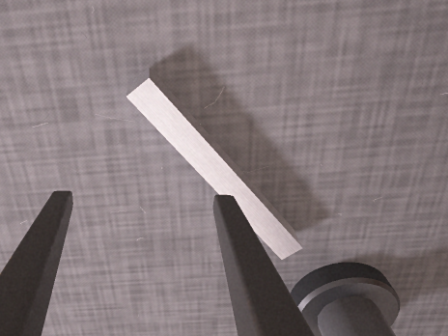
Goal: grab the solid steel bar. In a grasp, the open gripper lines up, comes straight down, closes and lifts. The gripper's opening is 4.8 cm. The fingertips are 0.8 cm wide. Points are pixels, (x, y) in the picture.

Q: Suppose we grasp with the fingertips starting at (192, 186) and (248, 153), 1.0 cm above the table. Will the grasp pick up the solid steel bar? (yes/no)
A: yes
